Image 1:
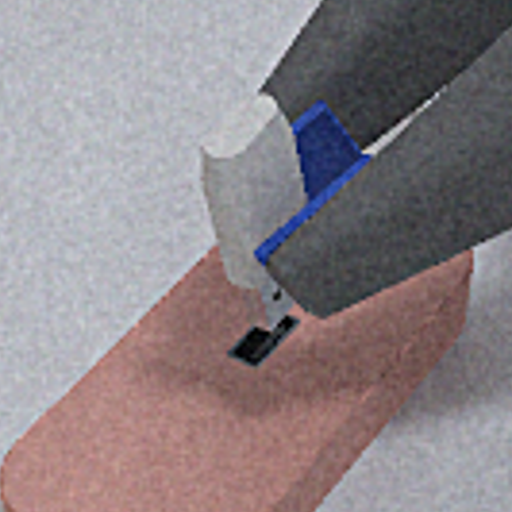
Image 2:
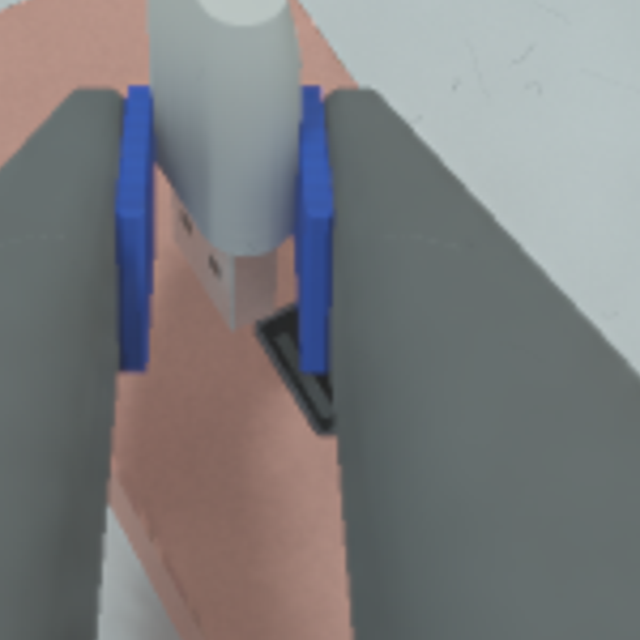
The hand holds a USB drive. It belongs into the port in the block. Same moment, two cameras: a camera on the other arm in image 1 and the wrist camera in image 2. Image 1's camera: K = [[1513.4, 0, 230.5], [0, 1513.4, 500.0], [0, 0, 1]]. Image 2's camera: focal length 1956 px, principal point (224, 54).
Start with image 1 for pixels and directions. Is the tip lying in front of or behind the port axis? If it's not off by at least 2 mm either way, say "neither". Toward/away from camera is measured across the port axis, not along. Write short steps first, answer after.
Image 1: tip at (281, 302), port at (263, 337)
Image 2: tip at (223, 275), port at (313, 367)
Let g be the gap along the axis, d the offset away from image 1's camera, and s the offset to the right in image 1
s ≈ 2.8 mm
In image 1 it looks 5.5 mm out along the axis: 0.69 g + 0.72 d - 0.01 s = 5.5
In image 2 it looks -8.5 mm across the axis (right is positive): 0.92 d - 0.4 s = -8.5
Solving: g = 16.4 mm, d = -8.0 mm
=> In front
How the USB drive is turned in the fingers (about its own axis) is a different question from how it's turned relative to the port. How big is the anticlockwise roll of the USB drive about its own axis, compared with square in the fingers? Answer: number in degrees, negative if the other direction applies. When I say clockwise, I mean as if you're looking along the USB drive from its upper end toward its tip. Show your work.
Across its tip, its midline runs from (269, 297) to (292, 307)
Square in the fingers, that would run from (274, 293) to (287, 311)
So it's rolled about 27° anticlockwise
=> 27
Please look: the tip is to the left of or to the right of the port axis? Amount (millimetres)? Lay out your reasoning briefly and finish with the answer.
Tip at (281, 302), port at (263, 337)
Gap along the axis ≈ 16.3 mm
Pushed straight in, it lands at (280, 372)
Its miss has a component of 16.5 px to the right
Scale that way ≈ 5.93 px/mm
Offset = 16.5 / 5.93 = 2.8 mm
=> Right, 2.8 mm
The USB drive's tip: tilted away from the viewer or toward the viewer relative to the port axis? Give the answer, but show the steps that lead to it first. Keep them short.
If it were straight, the USB drive would be seen about 45° from end-on
It's seen about 42° from end-on
Its upper end leans 45 - 42 = 3° toward the viewer, so its tip points away from the viewer
=> Away
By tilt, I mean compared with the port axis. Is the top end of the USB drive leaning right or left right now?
Left
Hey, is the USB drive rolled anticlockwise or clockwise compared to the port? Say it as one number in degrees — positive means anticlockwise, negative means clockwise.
-1
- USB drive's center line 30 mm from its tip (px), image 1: (249, 164)
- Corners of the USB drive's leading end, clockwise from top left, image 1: (290, 272), (313, 281), (271, 333), (248, 323)
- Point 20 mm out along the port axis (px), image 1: (264, 250)
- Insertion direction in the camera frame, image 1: [0.02, 0.61, 0.79]
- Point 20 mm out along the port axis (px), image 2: (318, 267)
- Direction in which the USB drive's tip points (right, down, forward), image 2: [0.00, 0.70, 0.71]
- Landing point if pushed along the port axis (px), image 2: (225, 355)
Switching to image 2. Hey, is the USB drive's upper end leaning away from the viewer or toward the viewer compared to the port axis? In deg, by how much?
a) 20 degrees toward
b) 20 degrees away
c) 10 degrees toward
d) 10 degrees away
d
